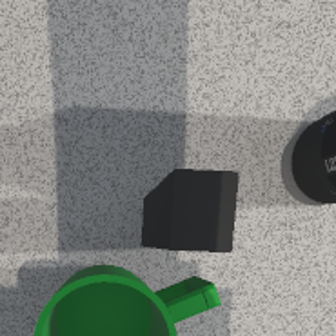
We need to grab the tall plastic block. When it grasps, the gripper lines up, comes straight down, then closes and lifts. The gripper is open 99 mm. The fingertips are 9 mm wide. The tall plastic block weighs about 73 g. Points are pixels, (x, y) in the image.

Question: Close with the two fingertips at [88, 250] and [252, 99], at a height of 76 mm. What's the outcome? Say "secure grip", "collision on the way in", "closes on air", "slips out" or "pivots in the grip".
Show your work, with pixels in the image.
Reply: Way in: clear.
The fingers overlap it by 34 mm from their tips.
They meet a corner or a slope.
That's too steep for friction to hold.
Answer: slips out
